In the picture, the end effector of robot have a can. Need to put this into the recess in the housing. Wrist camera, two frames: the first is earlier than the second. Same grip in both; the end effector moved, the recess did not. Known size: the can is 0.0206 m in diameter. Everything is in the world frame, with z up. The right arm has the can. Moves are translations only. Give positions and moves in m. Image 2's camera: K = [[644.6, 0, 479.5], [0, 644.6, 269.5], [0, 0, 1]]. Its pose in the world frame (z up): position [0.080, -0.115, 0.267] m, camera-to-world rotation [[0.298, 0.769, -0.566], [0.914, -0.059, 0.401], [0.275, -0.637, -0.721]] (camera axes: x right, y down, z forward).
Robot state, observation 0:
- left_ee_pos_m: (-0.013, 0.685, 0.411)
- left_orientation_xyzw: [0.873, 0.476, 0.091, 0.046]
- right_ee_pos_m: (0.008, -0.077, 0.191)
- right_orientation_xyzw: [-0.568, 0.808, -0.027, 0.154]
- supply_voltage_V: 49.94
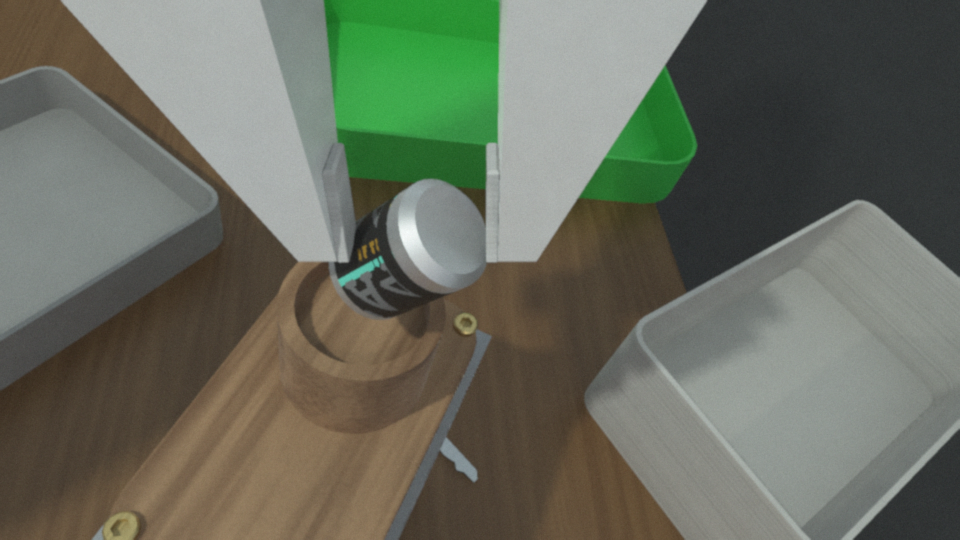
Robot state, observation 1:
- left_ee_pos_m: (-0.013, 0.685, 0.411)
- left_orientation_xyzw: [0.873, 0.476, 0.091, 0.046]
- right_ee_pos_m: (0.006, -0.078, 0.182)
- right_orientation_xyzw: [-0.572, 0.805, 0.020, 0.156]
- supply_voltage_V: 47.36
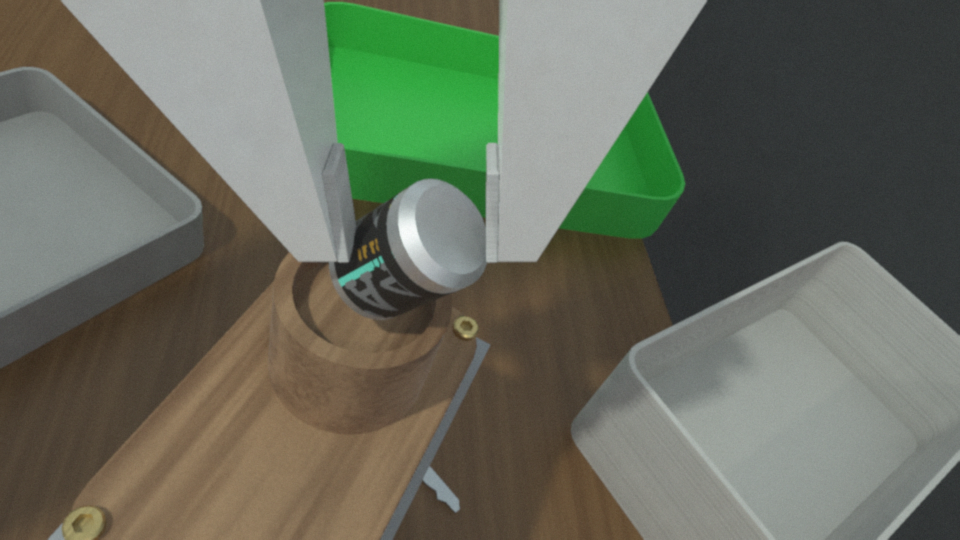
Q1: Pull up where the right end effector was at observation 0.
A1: (0.008, -0.077, 0.191)
